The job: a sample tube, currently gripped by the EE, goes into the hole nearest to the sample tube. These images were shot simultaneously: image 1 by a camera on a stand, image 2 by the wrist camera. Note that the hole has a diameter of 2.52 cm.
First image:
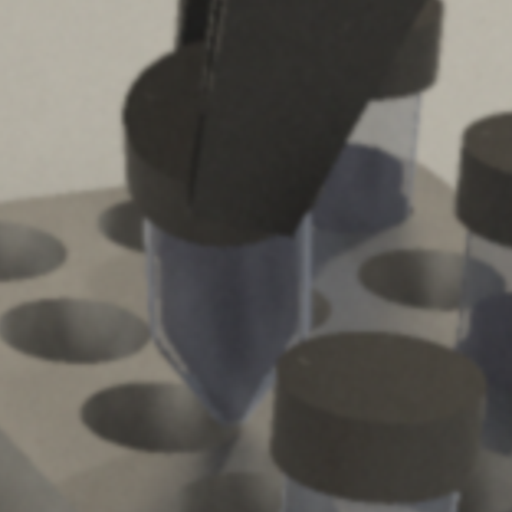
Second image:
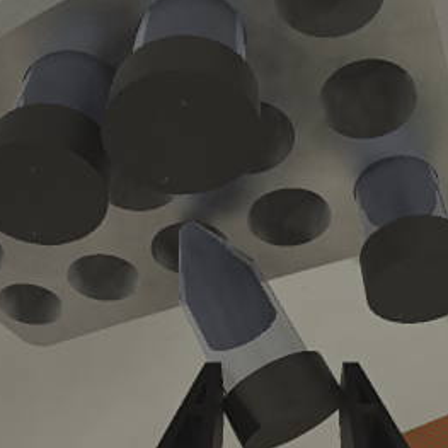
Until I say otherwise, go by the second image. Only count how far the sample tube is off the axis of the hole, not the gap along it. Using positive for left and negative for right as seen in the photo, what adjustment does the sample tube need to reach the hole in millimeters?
-1.0 mm
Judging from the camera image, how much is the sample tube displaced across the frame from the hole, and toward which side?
1.0 mm toward the left
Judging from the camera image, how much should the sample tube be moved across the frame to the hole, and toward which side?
1.0 mm toward the right
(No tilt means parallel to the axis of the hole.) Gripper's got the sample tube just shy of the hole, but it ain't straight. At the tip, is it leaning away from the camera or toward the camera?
Toward
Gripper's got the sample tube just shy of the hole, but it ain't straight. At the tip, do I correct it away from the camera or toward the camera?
Away
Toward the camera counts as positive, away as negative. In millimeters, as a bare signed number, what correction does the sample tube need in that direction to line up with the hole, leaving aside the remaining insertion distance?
-11.0
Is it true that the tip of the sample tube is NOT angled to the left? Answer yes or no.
no
